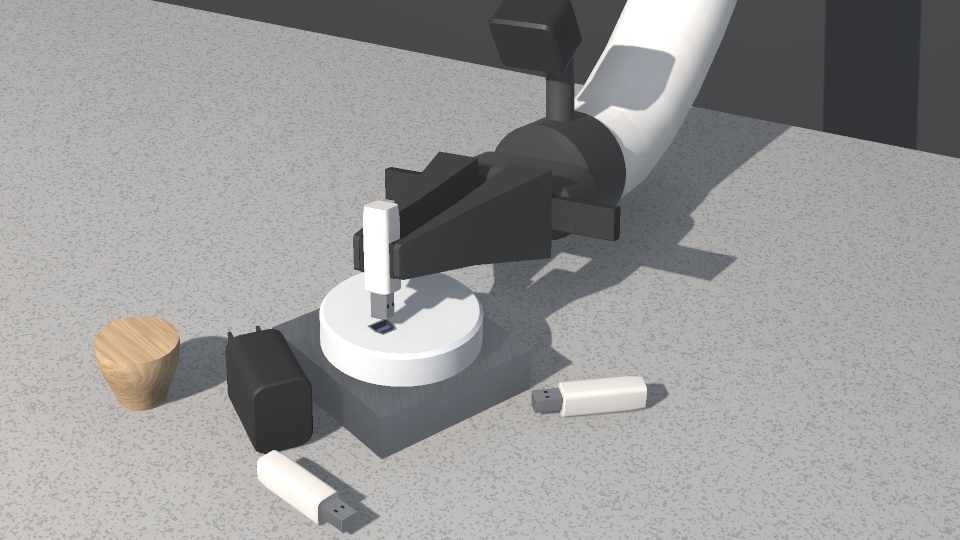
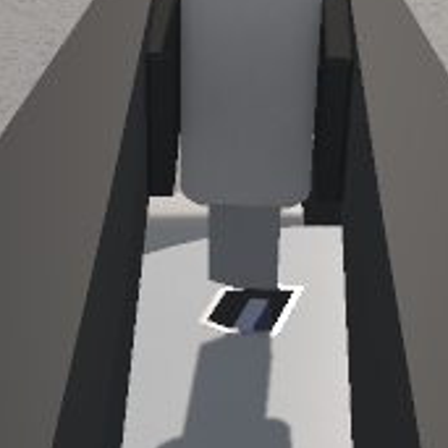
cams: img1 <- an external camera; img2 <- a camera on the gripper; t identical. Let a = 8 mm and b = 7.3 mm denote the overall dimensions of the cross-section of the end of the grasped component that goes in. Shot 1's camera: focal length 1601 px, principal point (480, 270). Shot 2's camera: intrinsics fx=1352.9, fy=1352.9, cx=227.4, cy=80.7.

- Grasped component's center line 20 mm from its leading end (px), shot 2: (247, 109)
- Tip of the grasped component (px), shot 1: (383, 316)
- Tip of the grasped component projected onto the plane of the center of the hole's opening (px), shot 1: (383, 326)
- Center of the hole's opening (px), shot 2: (249, 308)
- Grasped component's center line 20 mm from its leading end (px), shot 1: (382, 271)
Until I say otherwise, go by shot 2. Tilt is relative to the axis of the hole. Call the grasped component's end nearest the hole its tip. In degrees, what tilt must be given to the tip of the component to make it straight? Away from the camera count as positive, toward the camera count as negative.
-11°
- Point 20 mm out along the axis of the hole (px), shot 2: (224, 142)
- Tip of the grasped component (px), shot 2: (242, 265)
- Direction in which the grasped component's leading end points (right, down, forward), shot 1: [0.00, 0.95, 0.33]
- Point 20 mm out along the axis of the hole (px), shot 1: (383, 287)
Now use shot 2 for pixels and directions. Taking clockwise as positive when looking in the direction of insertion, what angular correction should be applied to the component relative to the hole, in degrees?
18°
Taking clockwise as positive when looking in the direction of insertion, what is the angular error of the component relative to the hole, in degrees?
-18°
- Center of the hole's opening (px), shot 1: (383, 327)
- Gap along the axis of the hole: 5.5 mm
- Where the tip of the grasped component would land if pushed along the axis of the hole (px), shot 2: (249, 309)
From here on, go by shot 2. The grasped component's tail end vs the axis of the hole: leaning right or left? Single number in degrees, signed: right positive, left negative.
8
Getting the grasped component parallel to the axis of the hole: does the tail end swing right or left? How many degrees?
8° left
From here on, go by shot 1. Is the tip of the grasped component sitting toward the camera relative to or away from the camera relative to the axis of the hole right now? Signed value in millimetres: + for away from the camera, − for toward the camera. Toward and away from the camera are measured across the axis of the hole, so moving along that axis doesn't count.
0.1
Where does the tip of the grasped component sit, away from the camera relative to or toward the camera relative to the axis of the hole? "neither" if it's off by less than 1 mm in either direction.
neither
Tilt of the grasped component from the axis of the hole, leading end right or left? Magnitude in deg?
1° right
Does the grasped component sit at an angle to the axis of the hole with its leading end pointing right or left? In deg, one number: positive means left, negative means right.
-1
